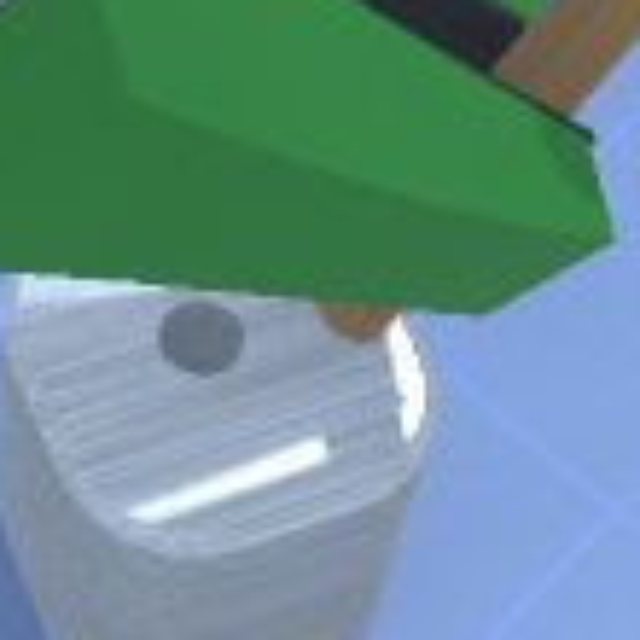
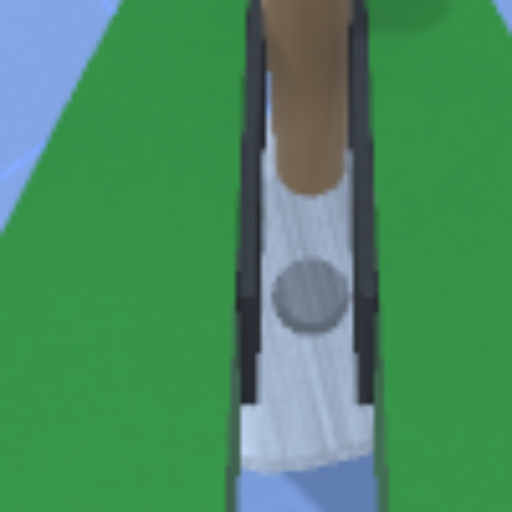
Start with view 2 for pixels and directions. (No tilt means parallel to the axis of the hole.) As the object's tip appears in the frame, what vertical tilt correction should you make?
Tip tilted up

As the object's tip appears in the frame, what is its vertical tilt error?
Tip tilted down

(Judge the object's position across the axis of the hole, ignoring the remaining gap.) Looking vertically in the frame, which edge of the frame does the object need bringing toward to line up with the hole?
The bottom edge

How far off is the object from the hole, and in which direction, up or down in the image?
9.9 mm up

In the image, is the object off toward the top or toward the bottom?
Top
